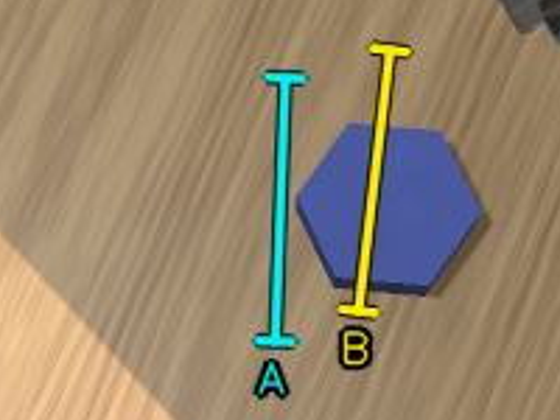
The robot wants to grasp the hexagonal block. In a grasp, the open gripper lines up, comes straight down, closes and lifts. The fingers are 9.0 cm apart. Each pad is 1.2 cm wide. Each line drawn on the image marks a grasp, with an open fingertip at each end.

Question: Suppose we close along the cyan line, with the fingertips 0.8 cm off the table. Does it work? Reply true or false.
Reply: false
